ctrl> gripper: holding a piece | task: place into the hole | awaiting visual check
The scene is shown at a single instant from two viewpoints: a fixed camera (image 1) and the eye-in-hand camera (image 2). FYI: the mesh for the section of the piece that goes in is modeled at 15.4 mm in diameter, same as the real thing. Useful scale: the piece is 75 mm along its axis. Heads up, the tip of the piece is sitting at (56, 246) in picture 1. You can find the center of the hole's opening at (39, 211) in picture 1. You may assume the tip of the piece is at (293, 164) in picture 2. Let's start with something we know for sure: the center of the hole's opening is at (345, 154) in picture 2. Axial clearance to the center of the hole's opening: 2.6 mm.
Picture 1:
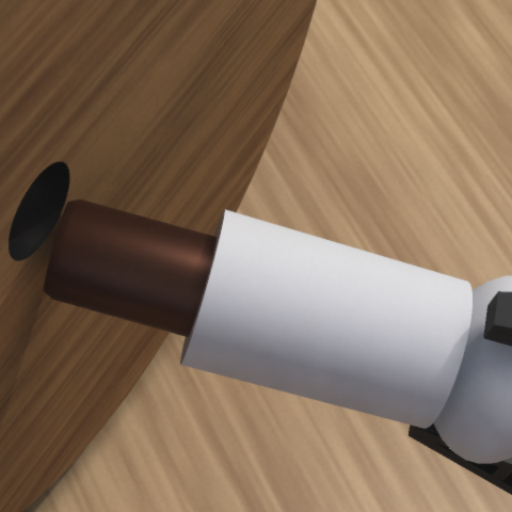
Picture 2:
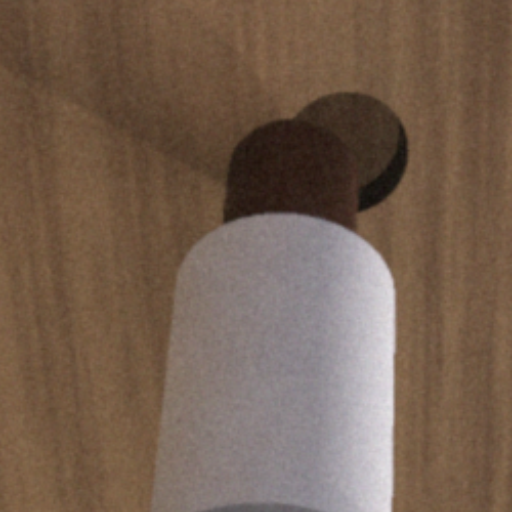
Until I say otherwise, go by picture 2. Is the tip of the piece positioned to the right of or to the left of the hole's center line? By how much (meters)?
left, 0.006 m
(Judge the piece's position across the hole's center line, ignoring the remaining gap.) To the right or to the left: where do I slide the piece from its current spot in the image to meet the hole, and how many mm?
To the right, 6 mm
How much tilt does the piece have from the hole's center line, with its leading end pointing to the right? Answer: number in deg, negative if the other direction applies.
13
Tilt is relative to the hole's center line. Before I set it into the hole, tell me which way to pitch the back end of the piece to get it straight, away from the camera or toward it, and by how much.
Toward the camera by 16°
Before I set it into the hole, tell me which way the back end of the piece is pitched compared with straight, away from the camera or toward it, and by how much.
Away from the camera by 16°
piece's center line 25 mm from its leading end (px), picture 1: (219, 292)
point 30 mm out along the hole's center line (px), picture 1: (220, 304)
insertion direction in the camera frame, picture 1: [-0.83, -0.45, 0.33]
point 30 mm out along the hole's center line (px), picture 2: (383, 253)
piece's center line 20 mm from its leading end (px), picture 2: (286, 280)
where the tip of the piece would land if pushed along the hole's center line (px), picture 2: (291, 157)
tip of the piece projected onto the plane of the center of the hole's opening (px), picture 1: (41, 238)
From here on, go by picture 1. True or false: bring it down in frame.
False
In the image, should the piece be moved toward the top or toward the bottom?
Top
